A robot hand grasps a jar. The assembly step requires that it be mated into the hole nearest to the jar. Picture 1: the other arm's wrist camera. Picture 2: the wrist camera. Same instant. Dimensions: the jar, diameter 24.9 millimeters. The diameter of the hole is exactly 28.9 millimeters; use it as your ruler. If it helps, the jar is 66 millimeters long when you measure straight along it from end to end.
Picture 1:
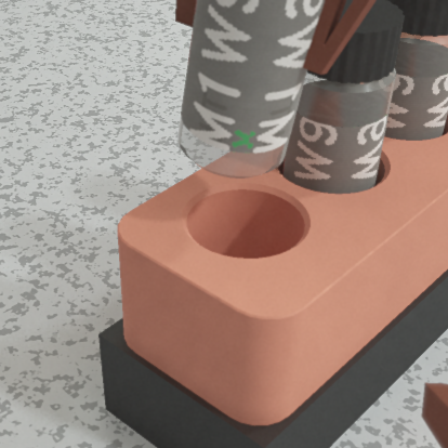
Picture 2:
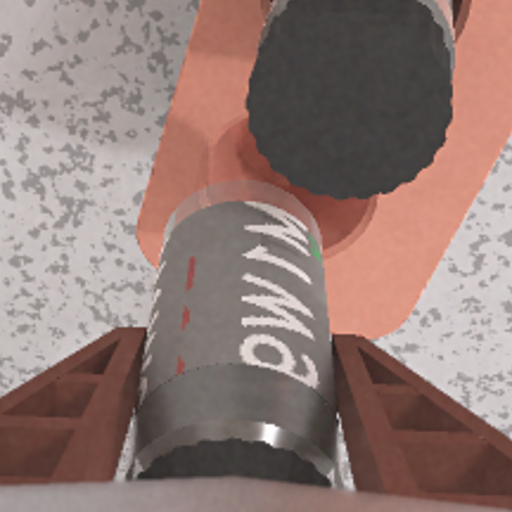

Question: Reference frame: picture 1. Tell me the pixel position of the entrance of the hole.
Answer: (245, 218)
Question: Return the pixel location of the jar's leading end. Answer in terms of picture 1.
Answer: (230, 150)
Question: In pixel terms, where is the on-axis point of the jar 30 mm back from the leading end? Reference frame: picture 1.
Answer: (254, 27)
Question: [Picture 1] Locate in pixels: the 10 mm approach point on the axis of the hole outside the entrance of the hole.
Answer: (248, 183)
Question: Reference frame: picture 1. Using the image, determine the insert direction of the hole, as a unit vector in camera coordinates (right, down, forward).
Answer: [-0.01, 0.73, 0.68]
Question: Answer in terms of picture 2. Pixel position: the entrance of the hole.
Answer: (286, 189)
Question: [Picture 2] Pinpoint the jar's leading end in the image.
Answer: (242, 242)
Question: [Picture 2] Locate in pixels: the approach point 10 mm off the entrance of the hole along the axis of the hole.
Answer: (279, 220)
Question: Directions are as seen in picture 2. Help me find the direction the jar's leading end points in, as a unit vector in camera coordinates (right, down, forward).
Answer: [0.04, -0.58, 0.81]
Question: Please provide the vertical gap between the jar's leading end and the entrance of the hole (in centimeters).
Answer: 1.74 cm
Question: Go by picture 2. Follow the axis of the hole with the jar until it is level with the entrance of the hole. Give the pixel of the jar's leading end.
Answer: (257, 187)
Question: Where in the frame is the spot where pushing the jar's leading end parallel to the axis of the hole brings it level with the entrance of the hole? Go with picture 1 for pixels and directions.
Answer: (227, 213)
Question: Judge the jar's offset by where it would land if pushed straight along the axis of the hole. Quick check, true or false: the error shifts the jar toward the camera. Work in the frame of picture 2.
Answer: False
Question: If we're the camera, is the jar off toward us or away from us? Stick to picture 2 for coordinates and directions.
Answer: away from us
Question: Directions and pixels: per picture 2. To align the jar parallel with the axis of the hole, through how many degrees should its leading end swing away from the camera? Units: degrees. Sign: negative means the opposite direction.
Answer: -1
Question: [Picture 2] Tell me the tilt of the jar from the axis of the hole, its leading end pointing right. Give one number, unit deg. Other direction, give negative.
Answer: -8
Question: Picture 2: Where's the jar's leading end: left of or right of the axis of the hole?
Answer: left
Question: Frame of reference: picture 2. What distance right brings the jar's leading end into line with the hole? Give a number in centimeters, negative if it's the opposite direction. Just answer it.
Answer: 0.48
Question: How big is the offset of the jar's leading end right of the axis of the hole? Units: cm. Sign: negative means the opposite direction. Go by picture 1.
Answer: -0.46
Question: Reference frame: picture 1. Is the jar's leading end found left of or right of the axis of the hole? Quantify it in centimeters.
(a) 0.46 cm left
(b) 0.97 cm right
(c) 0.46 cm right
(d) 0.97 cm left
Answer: a
